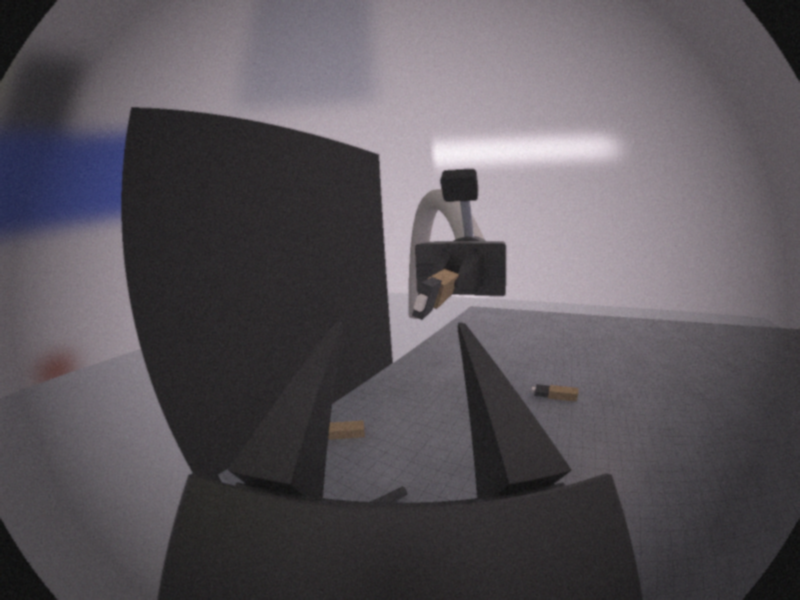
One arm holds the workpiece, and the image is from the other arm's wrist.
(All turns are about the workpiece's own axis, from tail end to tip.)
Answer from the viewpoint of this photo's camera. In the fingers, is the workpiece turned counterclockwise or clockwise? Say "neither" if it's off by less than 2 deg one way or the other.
clockwise
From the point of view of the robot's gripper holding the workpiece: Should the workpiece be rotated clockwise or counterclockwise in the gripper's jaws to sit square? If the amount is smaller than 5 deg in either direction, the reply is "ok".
clockwise
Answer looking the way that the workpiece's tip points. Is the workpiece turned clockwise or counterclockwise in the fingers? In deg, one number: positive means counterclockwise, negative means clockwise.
+18.9
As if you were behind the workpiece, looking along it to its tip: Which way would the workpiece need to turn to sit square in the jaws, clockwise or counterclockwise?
clockwise
